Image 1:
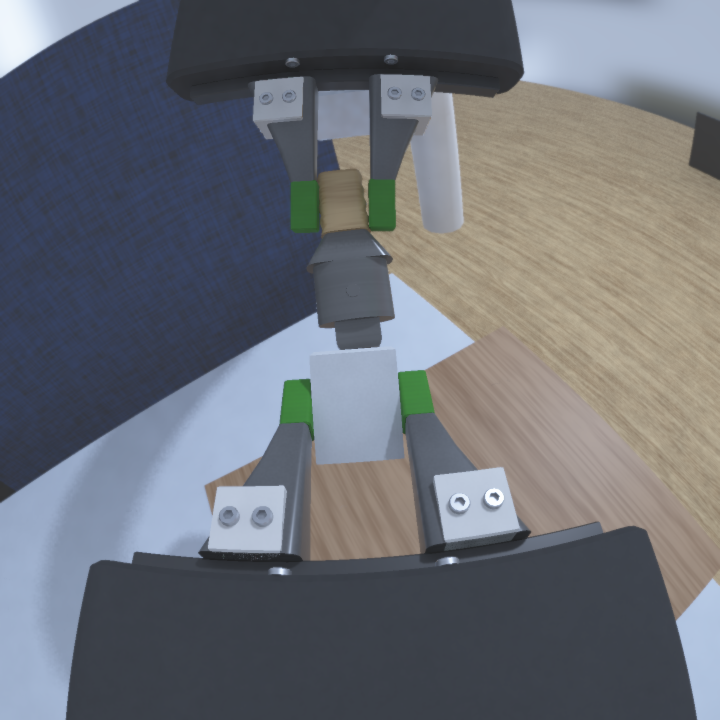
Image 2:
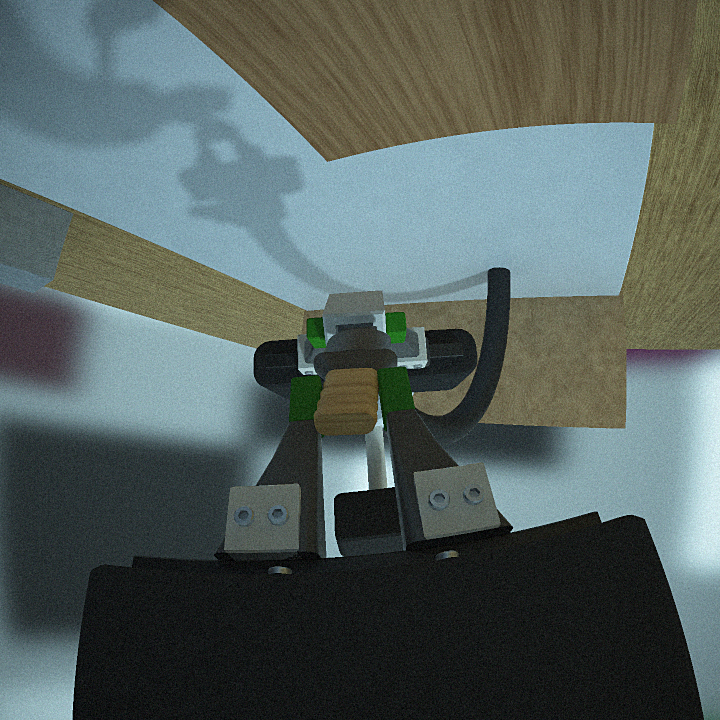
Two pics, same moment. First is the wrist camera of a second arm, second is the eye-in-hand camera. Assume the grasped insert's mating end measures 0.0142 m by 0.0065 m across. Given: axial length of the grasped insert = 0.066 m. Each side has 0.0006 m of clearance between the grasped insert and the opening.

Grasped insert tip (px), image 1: (360, 349)
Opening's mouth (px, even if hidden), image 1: (352, 353)
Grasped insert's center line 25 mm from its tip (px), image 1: (351, 275)
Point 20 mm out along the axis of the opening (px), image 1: (348, 293)
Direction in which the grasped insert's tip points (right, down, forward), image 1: [0.12, 0.98, -0.15]
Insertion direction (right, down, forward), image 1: [0.07, 0.99, -0.15]
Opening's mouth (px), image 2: (354, 332)
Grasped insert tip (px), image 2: (360, 333)
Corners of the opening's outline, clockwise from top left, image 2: (335, 325), (372, 322), (373, 339), (337, 342)
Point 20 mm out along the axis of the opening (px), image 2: (352, 351)
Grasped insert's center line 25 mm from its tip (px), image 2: (356, 358)
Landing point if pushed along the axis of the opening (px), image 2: (360, 332)
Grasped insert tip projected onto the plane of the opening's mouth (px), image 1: (360, 352)

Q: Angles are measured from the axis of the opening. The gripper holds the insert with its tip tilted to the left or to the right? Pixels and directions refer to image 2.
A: The tip is tilted to the right.

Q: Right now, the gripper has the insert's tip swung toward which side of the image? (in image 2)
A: Right

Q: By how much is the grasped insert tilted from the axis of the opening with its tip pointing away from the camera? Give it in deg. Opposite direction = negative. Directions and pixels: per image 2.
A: 0

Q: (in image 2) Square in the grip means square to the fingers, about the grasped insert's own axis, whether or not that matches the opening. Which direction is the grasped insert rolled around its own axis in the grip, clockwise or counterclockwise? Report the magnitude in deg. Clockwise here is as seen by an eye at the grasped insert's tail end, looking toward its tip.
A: 0°

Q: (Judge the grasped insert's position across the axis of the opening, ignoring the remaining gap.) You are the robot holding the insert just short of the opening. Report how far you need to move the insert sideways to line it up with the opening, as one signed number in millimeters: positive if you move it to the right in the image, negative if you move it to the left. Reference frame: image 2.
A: -2.5 mm

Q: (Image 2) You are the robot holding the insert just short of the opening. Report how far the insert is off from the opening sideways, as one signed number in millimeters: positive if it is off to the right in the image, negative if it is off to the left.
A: +2.5 mm
